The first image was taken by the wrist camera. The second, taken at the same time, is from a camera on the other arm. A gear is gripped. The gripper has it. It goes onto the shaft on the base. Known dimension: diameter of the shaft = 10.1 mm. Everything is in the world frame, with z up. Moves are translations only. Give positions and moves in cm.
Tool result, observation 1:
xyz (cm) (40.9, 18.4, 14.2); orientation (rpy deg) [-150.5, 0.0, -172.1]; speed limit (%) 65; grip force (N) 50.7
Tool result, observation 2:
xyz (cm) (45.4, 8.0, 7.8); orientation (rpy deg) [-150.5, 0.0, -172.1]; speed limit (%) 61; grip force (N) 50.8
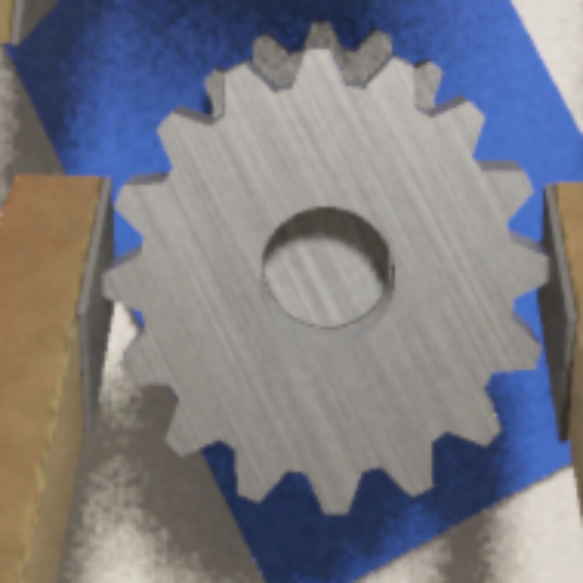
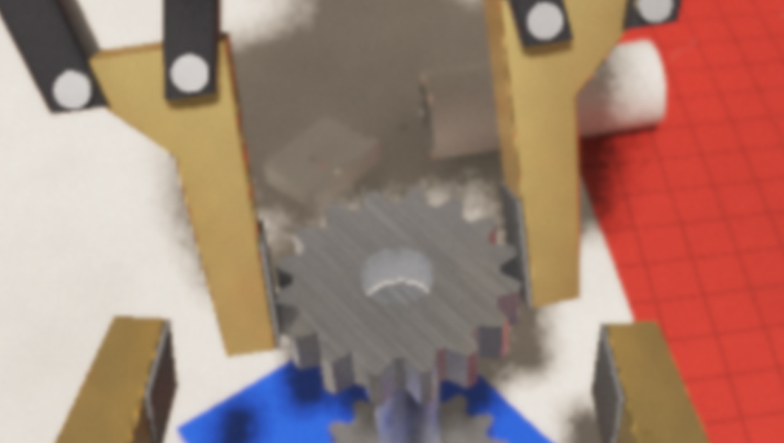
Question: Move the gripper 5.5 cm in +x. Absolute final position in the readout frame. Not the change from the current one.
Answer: (50.9, 8.0, 7.8)
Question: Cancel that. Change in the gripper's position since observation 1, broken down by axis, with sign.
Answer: (4.5, -10.4, -6.4)
